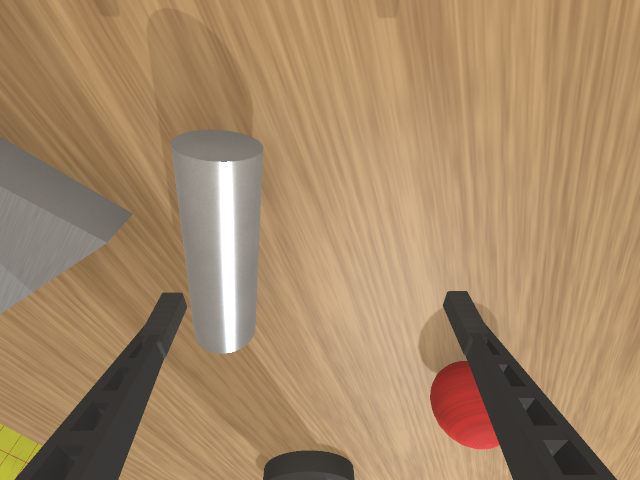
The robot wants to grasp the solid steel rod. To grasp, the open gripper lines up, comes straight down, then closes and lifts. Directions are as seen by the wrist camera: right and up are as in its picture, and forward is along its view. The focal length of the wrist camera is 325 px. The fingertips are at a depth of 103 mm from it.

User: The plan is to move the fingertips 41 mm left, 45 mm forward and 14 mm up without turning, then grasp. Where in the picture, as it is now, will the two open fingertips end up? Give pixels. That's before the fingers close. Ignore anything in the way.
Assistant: (135, 250) and (316, 249)

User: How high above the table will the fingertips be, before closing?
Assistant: 15 mm

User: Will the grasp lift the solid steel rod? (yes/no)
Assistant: yes
